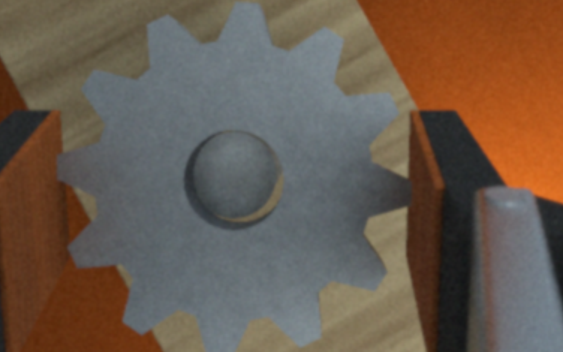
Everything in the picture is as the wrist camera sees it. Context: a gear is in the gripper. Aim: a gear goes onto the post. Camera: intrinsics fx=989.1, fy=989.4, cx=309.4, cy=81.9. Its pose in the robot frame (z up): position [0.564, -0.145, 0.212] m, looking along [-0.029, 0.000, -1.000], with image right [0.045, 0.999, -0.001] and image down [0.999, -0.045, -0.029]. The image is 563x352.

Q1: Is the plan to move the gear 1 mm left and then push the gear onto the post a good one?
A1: Yes. It's already straight, so go ahead.
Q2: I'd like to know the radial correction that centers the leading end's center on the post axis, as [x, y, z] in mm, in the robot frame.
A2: [0.0, -1.2, 0.0]
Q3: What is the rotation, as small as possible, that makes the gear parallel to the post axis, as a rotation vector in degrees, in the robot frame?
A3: [0, 0, 0]
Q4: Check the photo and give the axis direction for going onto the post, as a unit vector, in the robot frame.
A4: [0.00, 0.00, -1.00]
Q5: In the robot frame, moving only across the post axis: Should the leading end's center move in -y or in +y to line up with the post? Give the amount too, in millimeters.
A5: -y, 1 mm
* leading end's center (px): [239, 175]
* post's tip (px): [233, 175]
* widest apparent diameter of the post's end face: 87 px
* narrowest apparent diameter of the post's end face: 86 px
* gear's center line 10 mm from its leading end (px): [234, 179]
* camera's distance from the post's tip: 16.0 cm
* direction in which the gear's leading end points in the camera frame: [0.01, 0.03, 1.00]
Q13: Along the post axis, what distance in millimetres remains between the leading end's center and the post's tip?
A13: Hard to tell from nearly end-on: roughly 0 to 8 mm. A look from the side would settle it.
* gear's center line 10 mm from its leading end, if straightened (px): [235, 179]
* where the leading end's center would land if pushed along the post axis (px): [240, 174]
